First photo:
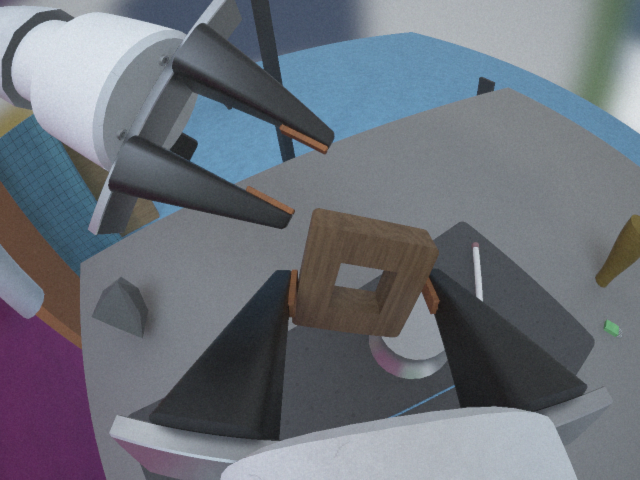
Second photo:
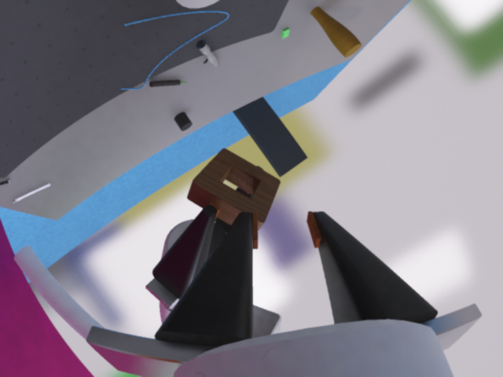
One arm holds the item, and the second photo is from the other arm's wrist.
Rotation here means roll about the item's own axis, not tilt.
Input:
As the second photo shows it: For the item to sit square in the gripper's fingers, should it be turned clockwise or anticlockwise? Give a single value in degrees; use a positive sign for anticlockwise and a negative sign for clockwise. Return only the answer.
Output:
-12
